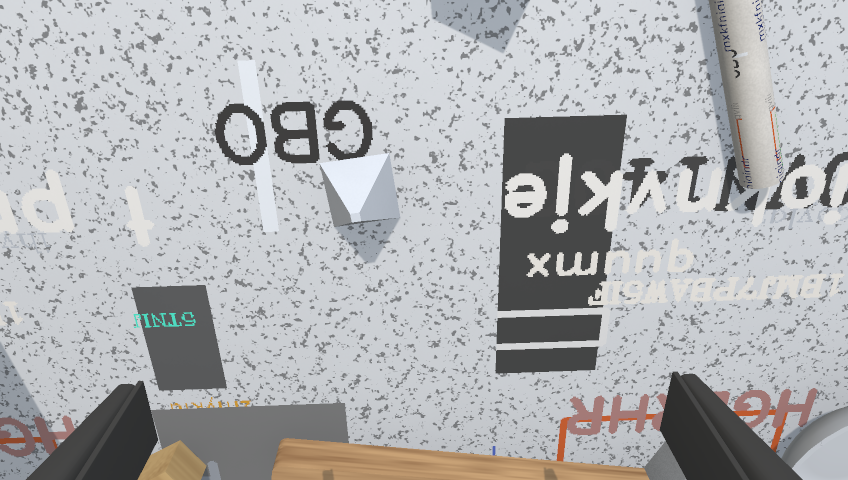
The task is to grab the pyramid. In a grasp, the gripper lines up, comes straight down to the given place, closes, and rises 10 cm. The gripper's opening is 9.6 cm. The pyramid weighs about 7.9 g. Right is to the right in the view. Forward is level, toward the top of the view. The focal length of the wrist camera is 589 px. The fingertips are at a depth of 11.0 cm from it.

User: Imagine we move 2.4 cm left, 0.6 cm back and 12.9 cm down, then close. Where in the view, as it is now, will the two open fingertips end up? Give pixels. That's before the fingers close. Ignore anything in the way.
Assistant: (221, 194) and (470, 191)

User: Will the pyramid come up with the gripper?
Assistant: Yes

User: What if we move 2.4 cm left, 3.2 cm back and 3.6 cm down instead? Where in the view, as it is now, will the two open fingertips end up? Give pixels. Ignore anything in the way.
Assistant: (135, 412) and (500, 405)

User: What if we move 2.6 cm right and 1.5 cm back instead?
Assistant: (298, 466) and (778, 456)

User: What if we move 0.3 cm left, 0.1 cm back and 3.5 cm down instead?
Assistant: (194, 313) and (593, 308)
